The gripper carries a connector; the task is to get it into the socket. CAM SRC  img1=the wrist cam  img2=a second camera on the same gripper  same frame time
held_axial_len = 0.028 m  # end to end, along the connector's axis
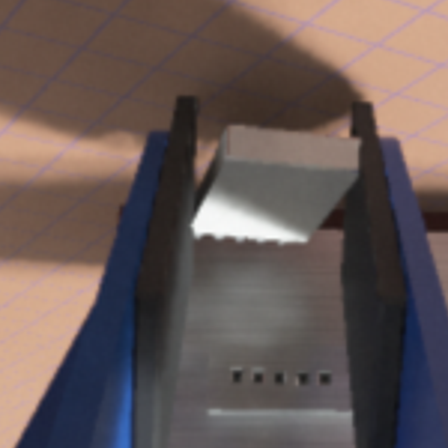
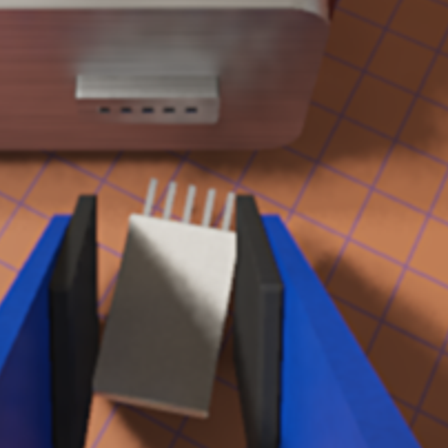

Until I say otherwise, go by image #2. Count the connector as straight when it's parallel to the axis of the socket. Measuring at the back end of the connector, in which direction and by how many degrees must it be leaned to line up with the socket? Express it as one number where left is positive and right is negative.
-11.1°
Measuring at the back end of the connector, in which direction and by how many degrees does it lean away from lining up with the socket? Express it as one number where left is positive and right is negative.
+11.1°
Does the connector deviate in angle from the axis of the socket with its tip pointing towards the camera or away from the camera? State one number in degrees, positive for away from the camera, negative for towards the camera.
-0.3
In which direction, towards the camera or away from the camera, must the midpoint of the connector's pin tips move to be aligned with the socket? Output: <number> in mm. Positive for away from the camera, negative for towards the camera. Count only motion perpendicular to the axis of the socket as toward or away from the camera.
-13.9
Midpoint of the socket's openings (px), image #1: (280, 377)
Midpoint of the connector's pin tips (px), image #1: (239, 237)
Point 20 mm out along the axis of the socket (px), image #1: (287, 334)
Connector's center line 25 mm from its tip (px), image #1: (287, 159)
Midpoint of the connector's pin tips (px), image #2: (192, 187)
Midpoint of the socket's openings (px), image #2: (148, 110)
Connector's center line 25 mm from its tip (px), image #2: (154, 378)
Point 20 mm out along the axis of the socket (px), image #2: (146, 272)
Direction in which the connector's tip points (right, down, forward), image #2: [0.19, -0.88, 0.43]
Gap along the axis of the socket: 4.0 mm
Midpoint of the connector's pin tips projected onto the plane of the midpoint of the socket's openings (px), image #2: (192, 159)
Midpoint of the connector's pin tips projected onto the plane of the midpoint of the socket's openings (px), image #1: (239, 247)
